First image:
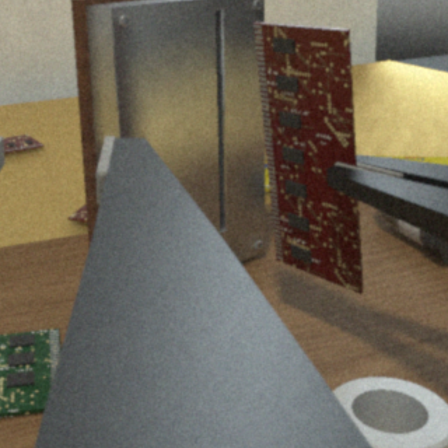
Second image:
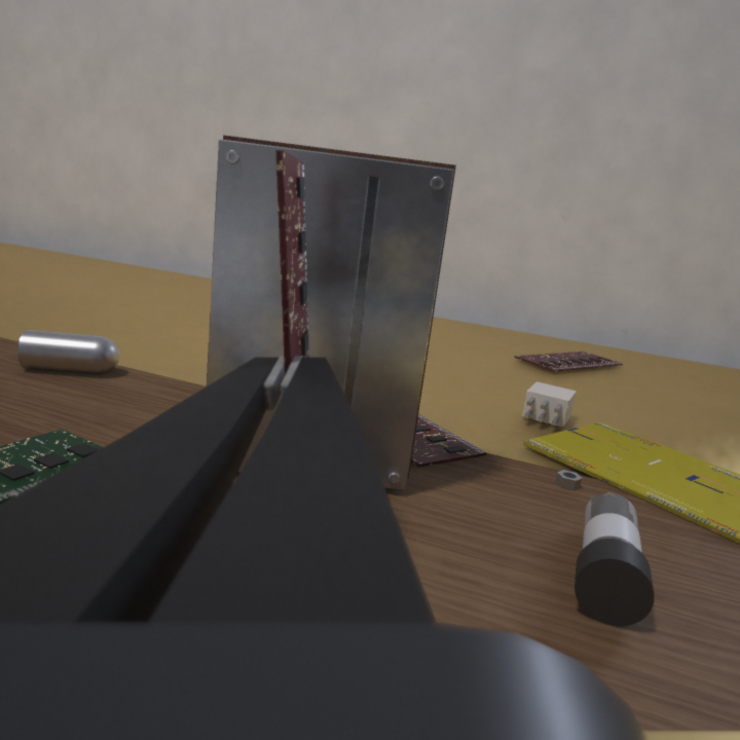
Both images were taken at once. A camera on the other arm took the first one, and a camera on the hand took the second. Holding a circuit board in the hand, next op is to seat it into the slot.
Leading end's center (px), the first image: [266, 147]
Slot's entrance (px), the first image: [221, 124]
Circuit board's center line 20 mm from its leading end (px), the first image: [305, 157]
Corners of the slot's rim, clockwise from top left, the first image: [216, 13], [222, 12], [226, 226], [221, 228]
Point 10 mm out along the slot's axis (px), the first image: [237, 128]
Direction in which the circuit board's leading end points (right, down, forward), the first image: [-0.61, -0.19, 0.77]
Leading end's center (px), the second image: [306, 332]
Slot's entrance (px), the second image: [357, 315]
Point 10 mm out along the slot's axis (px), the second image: [357, 320]
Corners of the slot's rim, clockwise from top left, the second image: [369, 179], [378, 180], [347, 437], [339, 436]
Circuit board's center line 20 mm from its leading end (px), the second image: [298, 347]
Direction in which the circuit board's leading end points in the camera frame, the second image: [0.00, -0.27, 0.96]
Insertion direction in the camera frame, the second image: [0.00, -0.27, 0.96]
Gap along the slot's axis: 43 mm
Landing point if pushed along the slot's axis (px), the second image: [317, 309]
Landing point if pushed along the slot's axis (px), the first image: [195, 129]
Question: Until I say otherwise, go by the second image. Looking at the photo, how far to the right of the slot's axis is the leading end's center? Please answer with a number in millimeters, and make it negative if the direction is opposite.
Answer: -15
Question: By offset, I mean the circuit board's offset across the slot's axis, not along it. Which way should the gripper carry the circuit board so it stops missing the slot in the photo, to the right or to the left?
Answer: It should carry it to the right.
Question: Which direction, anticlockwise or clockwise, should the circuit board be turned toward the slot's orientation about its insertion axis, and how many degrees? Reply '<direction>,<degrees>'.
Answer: clockwise,6.9
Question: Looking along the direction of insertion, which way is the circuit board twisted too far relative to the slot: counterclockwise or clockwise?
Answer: counterclockwise
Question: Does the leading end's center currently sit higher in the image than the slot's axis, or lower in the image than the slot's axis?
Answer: Higher
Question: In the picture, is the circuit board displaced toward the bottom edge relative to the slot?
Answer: No
